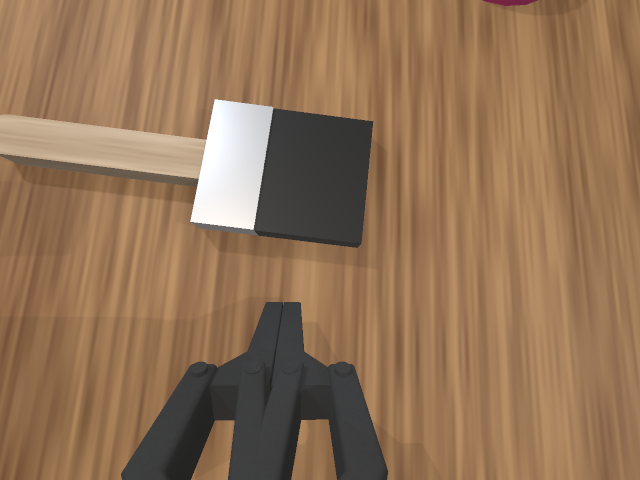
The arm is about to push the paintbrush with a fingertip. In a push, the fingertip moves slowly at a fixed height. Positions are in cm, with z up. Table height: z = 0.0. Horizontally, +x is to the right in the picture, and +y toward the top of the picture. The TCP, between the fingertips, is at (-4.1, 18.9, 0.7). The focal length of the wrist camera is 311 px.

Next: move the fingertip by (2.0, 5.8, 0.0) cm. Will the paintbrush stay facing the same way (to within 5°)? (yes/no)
no
